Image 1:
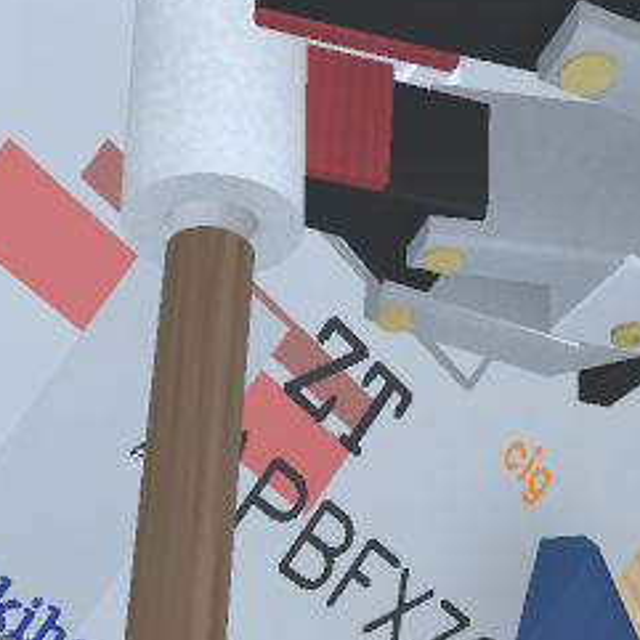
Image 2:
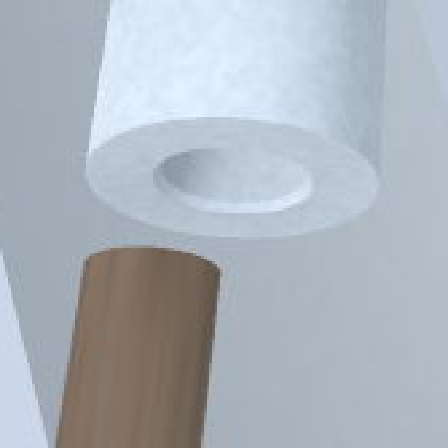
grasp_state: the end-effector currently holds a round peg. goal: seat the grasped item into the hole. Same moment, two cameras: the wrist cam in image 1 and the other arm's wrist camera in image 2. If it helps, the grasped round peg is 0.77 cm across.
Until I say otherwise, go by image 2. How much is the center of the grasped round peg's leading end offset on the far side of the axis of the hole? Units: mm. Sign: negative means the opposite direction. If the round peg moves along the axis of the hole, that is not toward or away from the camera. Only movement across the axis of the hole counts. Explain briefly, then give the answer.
Image 2: leading end at (152, 269), hole at (233, 181)
Image 1: leading end at (210, 252), hole at (211, 230)
Let g be the gap along the axis, d the offset away from image 2's camera, and s the offset to the right in image 2
s ≈ -4.0 mm
In image 2 it looks 5.2 mm out along the axis: 0.92 g + 0.4 d + 0.01 s = 5.2
In image 1 it looks 0.0 mm across the axis (right is positive): -0.93 d - 0.36 s = 0.0
Solving: g = 5.0 mm, d = 1.5 mm
Answer: 1.5
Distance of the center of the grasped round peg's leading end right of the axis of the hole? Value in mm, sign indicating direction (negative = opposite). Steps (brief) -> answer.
Leading end at (152, 269), hole at (233, 181)
Gap along the axis ≈ 5.0 mm
Pushed straight in, it lands at (162, 187)
Its miss has a component of 69.6 px left
Scale that way ≈ 17.43 px/mm
Offset = 69.6 / 17.43 = 4.0 mm
Answer: -4.0
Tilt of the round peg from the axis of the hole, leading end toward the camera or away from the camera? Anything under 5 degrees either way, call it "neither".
neither
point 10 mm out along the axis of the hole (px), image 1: (207, 328)
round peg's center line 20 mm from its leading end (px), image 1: (190, 469)
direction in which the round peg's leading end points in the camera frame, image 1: [0.07, -0.95, 0.31]
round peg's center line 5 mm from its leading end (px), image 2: (140, 358)
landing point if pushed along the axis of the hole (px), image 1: (212, 202)
